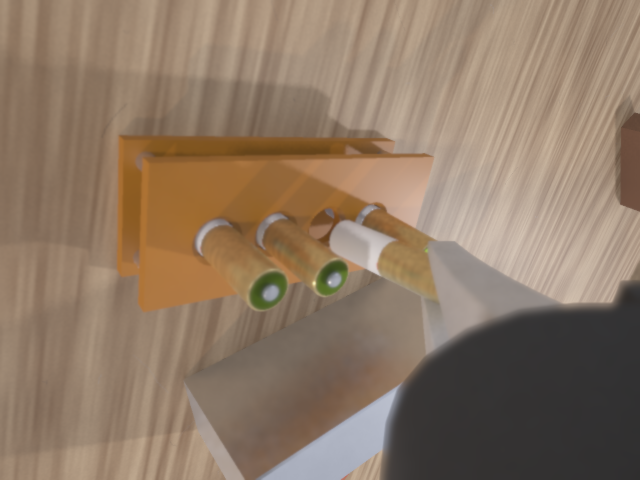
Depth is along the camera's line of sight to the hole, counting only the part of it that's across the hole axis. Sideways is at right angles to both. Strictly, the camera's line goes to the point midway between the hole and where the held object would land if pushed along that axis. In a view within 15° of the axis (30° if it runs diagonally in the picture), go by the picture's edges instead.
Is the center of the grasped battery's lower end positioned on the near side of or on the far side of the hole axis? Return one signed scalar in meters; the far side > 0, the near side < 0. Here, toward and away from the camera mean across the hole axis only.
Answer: 0.0029
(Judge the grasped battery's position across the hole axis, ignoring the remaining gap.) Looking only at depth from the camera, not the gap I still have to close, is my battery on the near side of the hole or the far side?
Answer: It's on the far side.
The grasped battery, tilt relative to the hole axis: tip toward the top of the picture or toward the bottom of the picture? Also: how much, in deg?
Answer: Down, 7.0°
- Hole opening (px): [327, 228]
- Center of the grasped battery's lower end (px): [342, 237]
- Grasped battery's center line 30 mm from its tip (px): [422, 273]
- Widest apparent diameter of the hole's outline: 38 px
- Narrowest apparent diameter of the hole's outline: 27 px
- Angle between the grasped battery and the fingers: 38.5°
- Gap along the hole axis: 0.0045 m
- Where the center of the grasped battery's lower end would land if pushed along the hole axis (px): [333, 230]
